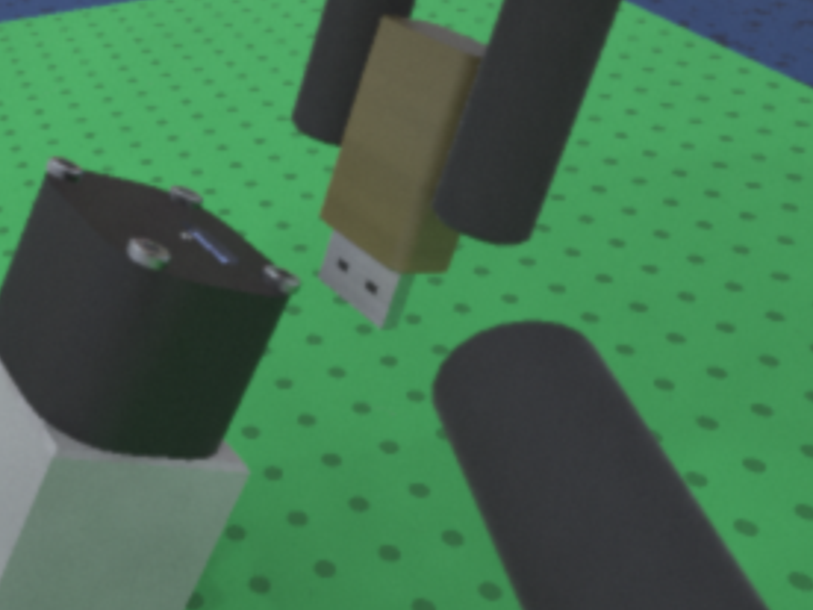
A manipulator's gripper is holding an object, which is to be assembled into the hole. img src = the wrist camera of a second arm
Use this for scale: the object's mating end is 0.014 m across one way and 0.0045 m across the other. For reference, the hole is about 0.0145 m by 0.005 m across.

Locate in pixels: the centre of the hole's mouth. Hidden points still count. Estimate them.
[211, 243]

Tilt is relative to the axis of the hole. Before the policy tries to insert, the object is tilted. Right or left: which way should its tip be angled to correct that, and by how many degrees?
Left, 7 degrees

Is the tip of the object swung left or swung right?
It's swung right.

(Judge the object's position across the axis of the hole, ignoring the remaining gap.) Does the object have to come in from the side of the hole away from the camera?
No

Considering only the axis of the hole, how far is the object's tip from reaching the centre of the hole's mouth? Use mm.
8.3 mm

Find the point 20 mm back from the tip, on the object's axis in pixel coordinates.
[405, 170]

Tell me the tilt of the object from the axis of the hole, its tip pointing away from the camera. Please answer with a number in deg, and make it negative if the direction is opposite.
+7

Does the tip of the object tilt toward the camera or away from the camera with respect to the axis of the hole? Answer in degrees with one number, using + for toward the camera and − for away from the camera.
-7

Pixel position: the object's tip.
[360, 303]

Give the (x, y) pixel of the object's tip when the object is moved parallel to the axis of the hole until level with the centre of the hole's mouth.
[335, 355]

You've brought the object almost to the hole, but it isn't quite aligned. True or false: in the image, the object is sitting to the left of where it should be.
False

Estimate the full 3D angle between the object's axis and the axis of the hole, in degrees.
10

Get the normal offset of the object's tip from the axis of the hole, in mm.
34.1
